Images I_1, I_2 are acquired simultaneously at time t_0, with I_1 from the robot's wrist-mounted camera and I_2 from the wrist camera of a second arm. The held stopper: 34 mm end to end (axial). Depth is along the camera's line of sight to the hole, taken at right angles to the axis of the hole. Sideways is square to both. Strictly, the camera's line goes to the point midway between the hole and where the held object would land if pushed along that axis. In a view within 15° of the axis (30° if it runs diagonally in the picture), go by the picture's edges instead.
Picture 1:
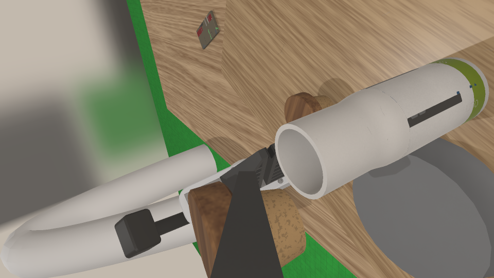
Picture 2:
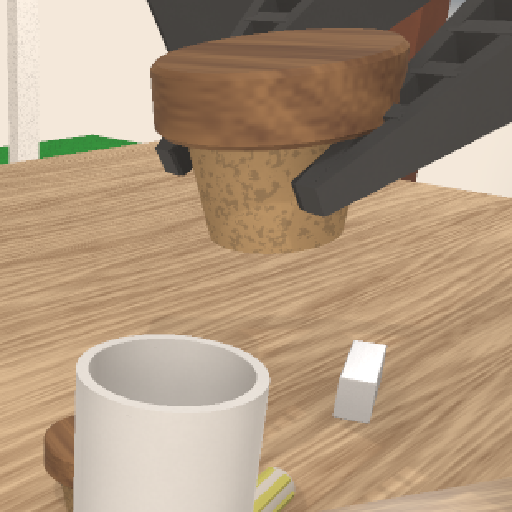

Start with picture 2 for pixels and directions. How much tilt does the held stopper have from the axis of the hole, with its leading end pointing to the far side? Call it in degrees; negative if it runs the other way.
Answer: +5
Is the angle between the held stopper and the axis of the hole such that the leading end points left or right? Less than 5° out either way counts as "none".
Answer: right
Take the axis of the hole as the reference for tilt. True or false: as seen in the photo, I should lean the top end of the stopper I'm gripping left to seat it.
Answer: False
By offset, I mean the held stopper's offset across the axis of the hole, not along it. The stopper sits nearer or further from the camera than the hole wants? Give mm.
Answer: Further, 17 mm.
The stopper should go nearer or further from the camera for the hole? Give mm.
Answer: Nearer, 17 mm.
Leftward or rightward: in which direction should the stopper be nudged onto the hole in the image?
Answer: Leftward
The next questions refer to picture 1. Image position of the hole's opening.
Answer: (298, 162)
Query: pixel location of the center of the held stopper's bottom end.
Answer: (288, 220)
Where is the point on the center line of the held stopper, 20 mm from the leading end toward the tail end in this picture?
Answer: (240, 238)
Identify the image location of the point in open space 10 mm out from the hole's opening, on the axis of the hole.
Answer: (281, 170)
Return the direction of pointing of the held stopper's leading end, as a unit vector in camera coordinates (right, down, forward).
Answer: [0.92, -0.24, 0.31]
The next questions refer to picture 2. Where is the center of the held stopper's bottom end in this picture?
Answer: (275, 230)
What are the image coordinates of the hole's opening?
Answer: (171, 369)
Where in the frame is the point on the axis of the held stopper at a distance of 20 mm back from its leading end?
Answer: (275, 127)
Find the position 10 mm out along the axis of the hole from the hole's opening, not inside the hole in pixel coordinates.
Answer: (175, 322)
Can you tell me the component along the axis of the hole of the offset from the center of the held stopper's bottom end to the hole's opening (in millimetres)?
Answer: 25
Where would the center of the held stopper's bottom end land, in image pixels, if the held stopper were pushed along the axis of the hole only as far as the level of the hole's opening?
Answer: (261, 345)
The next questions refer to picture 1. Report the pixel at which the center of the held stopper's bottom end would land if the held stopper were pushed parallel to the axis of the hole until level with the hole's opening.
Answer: (335, 194)
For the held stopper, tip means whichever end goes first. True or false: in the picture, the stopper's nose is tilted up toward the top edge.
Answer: False
